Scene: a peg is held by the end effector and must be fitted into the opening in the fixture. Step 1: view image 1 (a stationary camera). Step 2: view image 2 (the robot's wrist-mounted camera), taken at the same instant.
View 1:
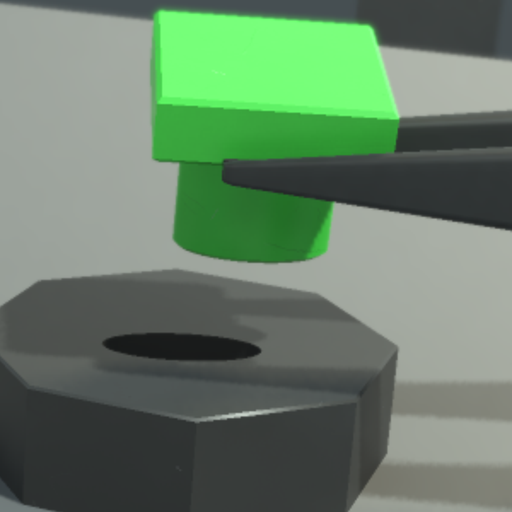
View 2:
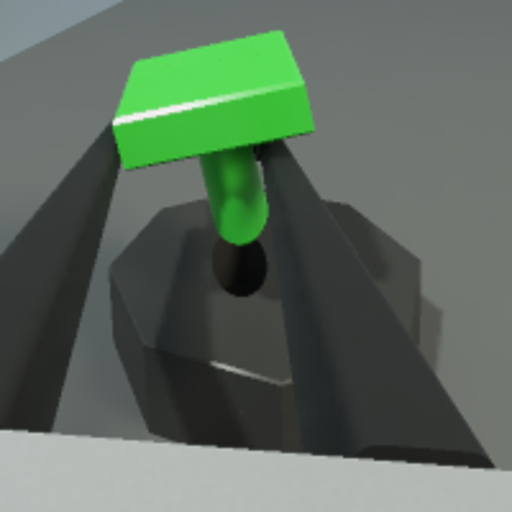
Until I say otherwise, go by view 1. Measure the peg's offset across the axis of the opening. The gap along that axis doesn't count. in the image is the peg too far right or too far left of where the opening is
too far right
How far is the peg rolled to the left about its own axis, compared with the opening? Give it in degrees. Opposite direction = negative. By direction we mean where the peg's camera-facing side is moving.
+0.4
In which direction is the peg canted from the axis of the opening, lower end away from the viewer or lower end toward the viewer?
away
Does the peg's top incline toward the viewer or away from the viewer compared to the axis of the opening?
toward
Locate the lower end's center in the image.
[249, 248]
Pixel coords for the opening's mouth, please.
[182, 346]
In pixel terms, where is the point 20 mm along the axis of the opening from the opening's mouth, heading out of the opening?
[188, 253]
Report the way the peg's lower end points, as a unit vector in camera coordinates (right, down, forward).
[-0.09, 0.86, 0.50]
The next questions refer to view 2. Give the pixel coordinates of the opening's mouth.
[239, 260]
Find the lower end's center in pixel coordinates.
[240, 213]
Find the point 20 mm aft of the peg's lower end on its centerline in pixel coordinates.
[224, 144]
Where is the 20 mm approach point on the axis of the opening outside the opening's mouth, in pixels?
[237, 196]
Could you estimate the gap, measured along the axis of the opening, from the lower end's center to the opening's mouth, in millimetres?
21.7
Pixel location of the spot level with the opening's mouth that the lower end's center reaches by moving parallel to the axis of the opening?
[243, 287]
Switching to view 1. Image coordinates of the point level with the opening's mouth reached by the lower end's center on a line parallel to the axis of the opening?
[241, 348]
